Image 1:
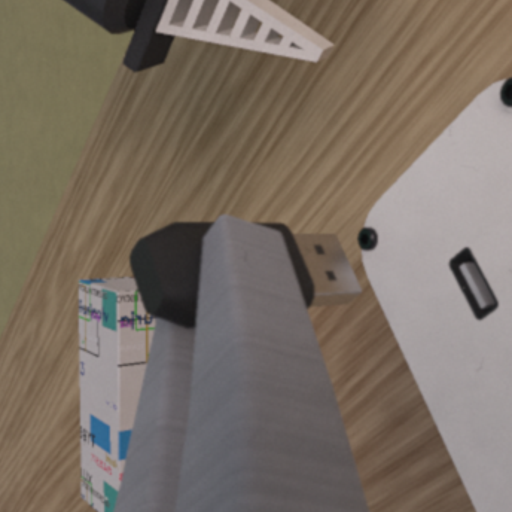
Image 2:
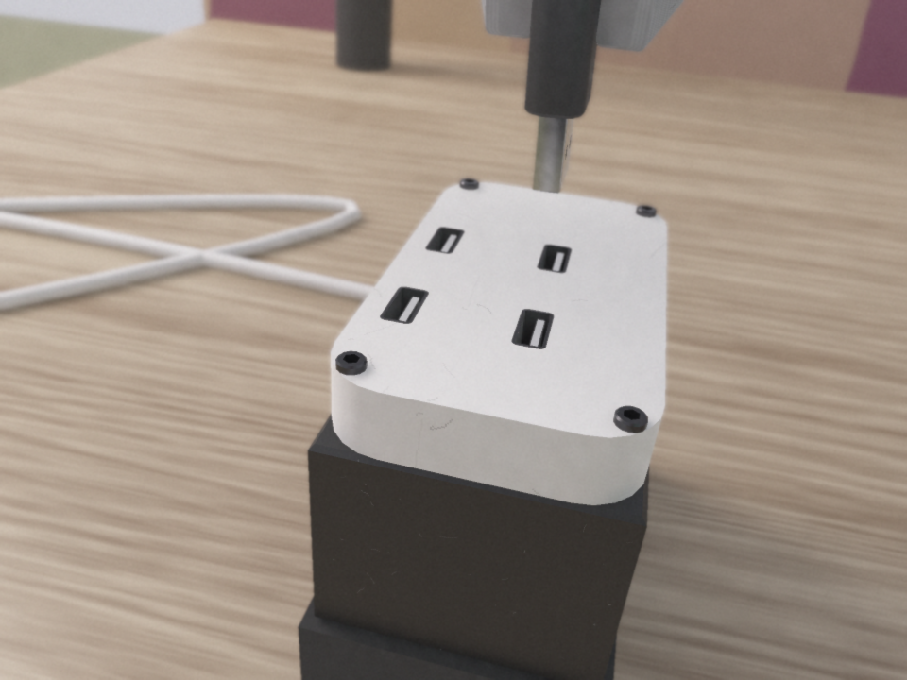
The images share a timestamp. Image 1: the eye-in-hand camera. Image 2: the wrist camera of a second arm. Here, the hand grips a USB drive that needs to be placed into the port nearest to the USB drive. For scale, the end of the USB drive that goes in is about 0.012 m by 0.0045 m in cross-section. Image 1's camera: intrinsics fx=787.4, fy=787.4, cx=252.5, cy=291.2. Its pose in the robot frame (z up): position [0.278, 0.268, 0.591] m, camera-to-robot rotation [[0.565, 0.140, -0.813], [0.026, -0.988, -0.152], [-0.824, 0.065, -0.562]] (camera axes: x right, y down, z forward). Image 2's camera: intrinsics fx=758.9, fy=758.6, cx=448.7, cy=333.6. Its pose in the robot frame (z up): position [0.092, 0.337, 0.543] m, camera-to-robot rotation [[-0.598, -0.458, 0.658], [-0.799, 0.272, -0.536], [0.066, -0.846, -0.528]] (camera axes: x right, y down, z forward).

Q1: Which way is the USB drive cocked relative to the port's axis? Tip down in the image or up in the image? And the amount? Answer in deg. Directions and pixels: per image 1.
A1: down, 1°

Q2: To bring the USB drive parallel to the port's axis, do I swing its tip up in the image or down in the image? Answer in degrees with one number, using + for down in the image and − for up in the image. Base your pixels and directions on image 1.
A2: -1

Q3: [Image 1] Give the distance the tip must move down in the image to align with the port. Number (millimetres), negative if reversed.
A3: 5

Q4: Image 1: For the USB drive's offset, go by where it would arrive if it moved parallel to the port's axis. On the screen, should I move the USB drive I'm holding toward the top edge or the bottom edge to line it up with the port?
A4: bottom

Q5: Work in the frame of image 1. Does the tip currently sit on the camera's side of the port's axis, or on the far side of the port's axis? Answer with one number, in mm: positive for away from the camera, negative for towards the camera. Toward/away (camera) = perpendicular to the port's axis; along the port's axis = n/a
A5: 2

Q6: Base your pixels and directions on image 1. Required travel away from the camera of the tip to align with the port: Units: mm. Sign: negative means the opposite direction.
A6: -2

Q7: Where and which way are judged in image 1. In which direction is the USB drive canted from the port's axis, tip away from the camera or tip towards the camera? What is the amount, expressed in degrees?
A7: away, 2°

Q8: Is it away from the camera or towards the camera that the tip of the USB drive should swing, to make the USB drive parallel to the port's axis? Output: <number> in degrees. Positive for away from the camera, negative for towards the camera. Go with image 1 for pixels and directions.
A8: -2
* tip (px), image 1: (342, 268)
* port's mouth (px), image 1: (473, 283)
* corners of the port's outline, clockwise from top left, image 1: (450, 263), (467, 249), (496, 304), (478, 317)
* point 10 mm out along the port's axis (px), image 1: (437, 286)
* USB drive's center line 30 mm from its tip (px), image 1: (196, 274)
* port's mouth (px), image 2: (533, 328)
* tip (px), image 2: (550, 180)
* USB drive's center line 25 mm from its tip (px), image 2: (567, 15)
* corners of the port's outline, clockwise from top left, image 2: (525, 310), (551, 314), (541, 347), (514, 342)
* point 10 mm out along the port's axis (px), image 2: (540, 281)
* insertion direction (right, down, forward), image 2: [-0.07, 0.85, 0.53]
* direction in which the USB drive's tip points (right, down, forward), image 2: [-0.03, 0.85, 0.52]
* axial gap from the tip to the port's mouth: 31 mm
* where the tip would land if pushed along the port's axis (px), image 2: (527, 341)
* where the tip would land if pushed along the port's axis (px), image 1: (462, 261)

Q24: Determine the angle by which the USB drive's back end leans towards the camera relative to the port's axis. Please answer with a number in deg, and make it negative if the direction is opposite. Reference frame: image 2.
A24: 0

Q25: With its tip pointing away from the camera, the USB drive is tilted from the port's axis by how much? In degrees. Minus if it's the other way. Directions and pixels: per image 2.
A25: 0

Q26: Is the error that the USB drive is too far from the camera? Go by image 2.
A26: No

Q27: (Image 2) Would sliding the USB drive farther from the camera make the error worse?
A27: No
